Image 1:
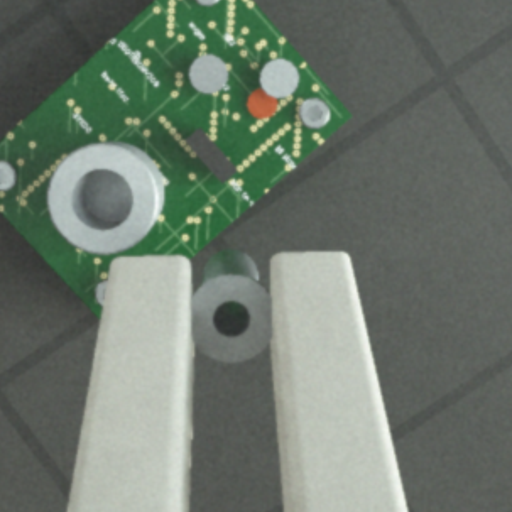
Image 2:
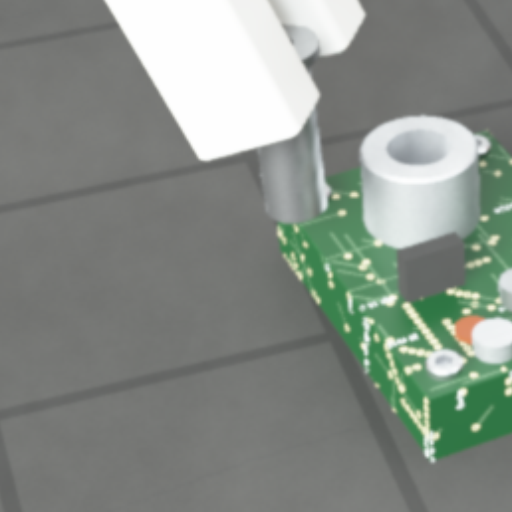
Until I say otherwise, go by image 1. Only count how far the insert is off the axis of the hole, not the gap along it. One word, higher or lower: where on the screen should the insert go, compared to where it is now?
higher
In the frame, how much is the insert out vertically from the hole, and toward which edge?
14 mm, toward the bottom edge
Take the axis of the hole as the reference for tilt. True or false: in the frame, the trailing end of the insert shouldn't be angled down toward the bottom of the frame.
True
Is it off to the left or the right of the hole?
right
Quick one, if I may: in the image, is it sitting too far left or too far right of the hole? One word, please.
right
